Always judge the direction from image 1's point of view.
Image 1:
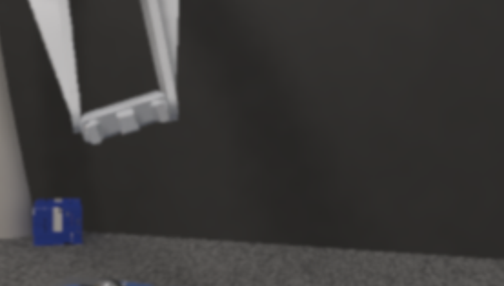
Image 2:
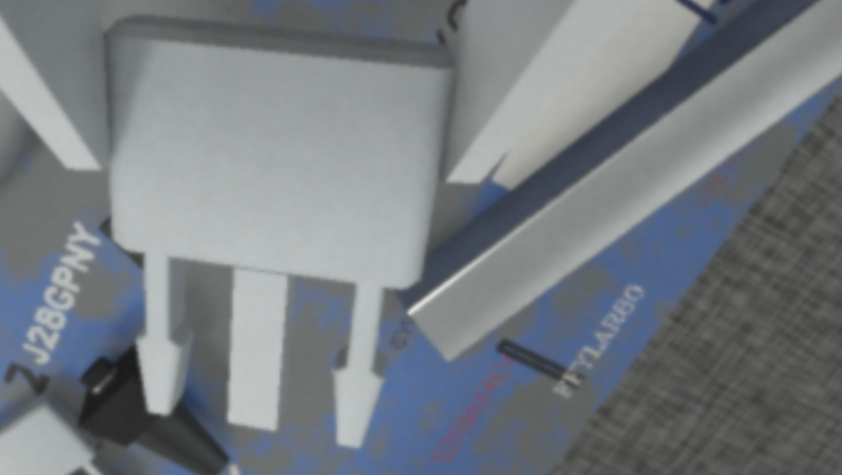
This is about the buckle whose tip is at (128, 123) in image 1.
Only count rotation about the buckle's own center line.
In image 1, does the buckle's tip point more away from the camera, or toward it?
toward
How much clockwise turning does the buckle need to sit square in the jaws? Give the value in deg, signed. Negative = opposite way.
11
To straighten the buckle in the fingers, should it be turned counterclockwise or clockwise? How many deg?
11 degrees clockwise
